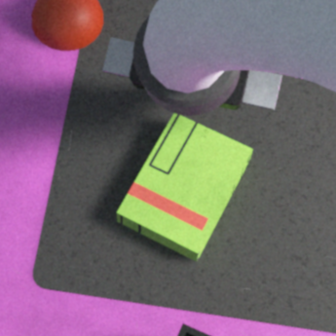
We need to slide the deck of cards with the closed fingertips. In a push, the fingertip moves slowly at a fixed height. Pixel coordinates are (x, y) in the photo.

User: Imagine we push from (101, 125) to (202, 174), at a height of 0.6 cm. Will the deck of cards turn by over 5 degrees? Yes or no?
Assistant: Yes
